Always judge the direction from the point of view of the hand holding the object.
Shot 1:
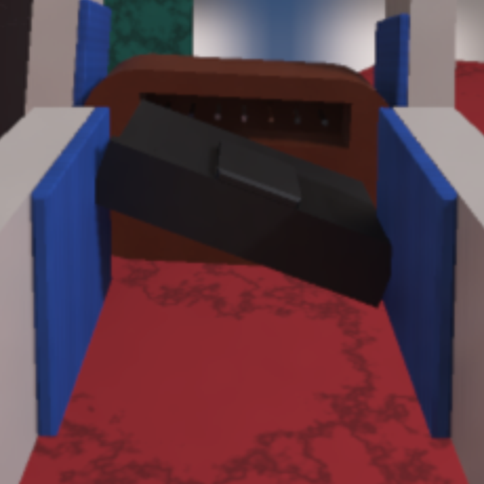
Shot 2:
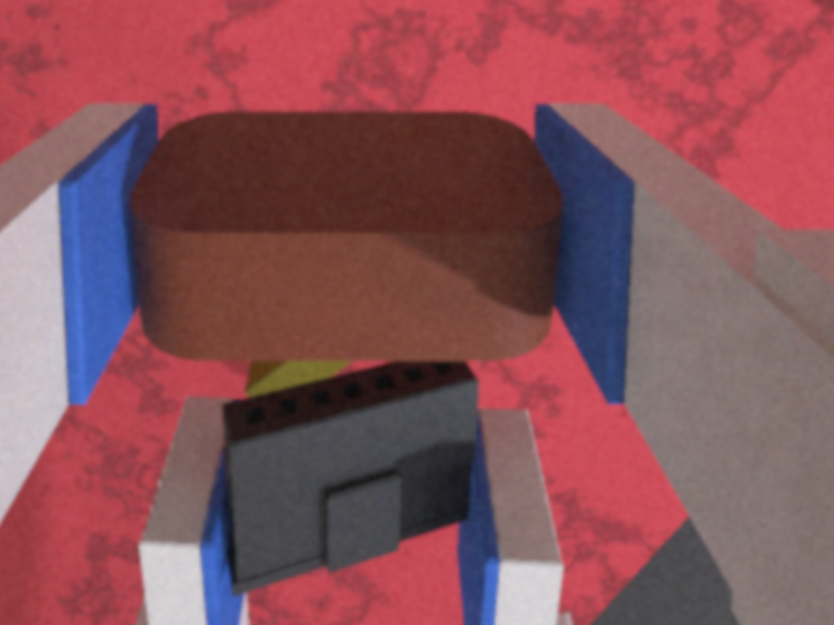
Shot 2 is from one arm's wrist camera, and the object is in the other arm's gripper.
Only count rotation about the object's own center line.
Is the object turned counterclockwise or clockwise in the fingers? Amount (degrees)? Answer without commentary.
21° clockwise
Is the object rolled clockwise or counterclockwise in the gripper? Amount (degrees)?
21° clockwise
